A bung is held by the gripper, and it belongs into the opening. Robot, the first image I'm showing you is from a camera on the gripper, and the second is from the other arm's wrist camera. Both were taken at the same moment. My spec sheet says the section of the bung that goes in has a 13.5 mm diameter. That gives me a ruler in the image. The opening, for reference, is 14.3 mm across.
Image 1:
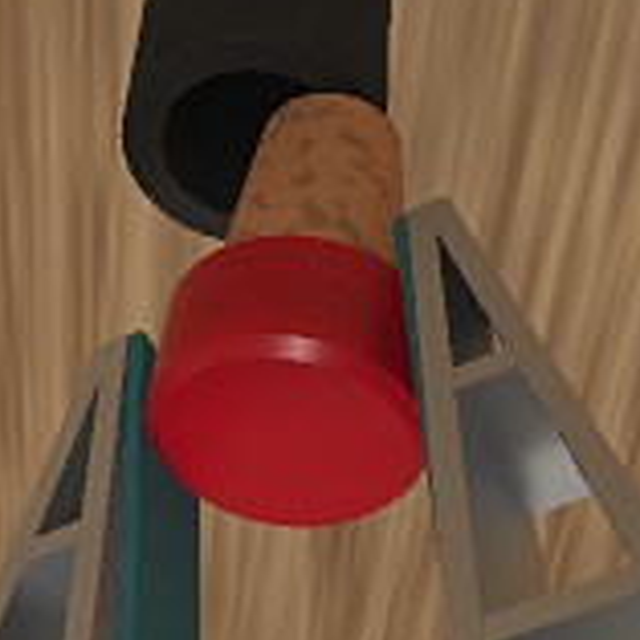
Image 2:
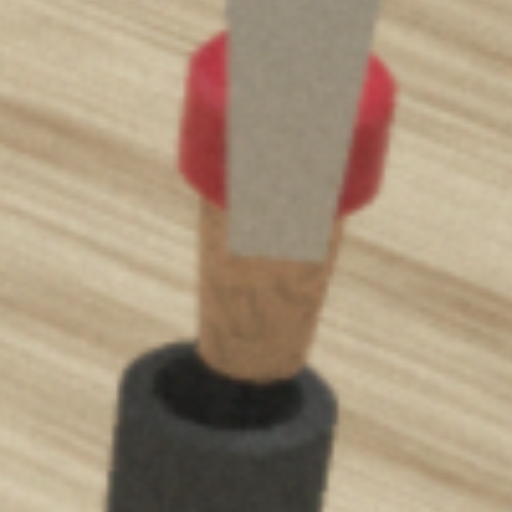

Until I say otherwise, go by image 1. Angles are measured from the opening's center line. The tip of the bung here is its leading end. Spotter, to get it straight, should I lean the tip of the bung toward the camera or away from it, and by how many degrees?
Away from the camera, 3°
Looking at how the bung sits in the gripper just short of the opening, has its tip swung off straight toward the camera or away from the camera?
Its tip has swung 3° toward the camera.
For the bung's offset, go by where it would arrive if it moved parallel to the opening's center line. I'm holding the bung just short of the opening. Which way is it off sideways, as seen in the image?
Right.
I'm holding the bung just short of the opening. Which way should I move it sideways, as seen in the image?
Left.
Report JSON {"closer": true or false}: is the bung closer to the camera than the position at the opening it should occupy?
{"closer": true}
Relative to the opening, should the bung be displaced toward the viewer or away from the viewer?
Away from the viewer
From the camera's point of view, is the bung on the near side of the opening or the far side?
The near side.
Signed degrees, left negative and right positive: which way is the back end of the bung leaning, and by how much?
-4°
